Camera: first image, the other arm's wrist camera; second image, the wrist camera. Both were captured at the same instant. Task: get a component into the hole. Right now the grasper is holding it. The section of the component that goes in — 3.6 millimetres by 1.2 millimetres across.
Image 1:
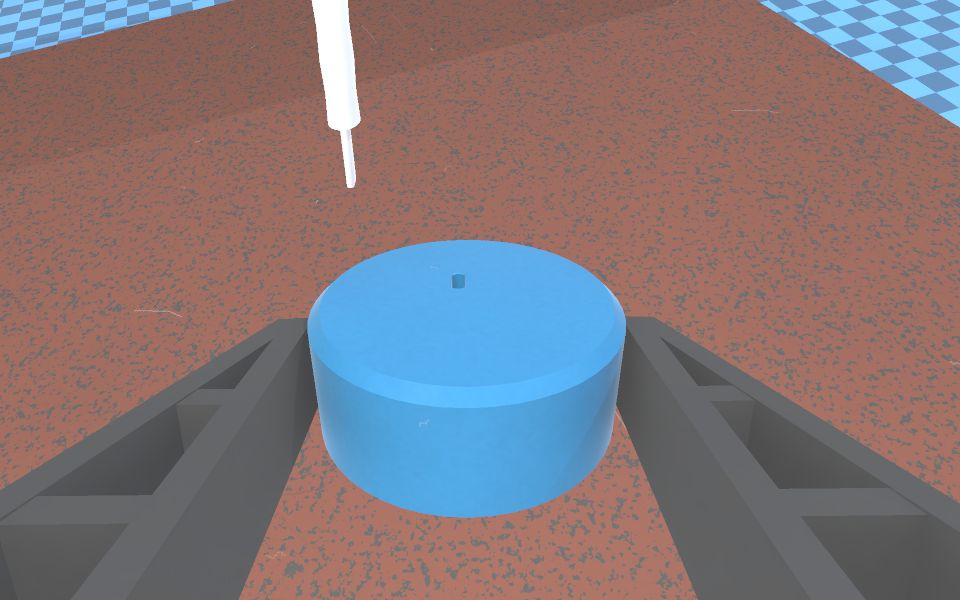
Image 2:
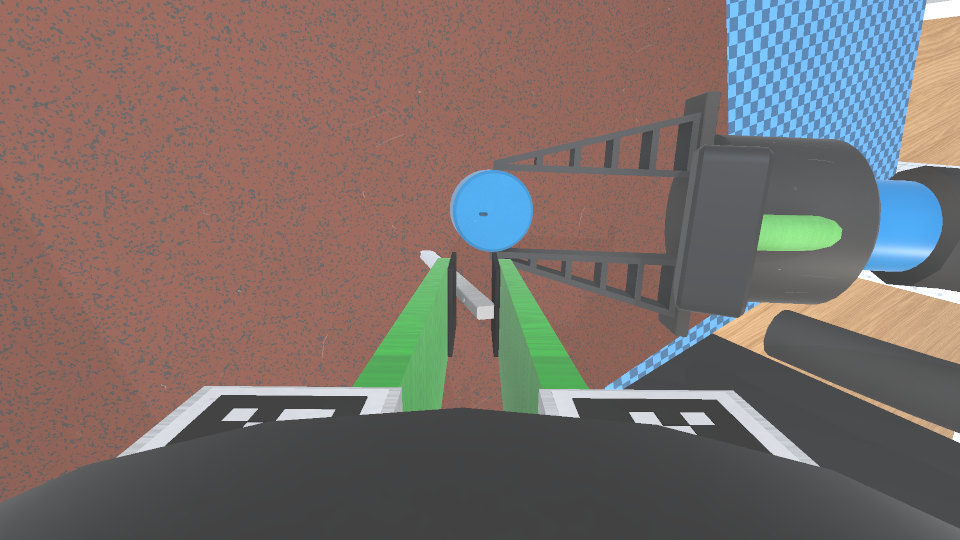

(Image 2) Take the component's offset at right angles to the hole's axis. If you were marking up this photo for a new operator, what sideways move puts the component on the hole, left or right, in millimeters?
Right, 27.2 mm
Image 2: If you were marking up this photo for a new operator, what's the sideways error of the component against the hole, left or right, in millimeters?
Left, 27.2 mm
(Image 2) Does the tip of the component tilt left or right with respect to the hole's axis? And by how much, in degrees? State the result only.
left, 8 deg
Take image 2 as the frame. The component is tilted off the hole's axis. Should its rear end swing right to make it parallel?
no
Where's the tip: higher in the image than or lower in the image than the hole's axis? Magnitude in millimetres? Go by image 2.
lower, 15.9 mm
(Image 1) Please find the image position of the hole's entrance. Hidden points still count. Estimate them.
(458, 280)
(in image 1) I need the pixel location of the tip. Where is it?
(351, 182)
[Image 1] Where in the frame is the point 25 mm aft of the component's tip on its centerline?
(331, 14)
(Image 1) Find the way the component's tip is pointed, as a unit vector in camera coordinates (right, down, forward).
[-0.01, 0.79, 0.61]
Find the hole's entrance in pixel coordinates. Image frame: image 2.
(483, 214)
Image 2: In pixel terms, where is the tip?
(424, 251)
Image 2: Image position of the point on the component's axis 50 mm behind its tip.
(450, 277)
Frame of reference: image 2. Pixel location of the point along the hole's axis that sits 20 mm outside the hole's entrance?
(491, 219)
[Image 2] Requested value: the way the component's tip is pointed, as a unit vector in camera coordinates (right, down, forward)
[-0.29, -0.21, 0.93]
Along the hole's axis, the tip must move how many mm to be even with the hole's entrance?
3.5 mm
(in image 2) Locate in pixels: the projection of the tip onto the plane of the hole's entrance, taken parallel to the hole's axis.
(423, 250)
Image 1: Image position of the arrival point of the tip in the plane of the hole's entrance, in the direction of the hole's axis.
(353, 204)
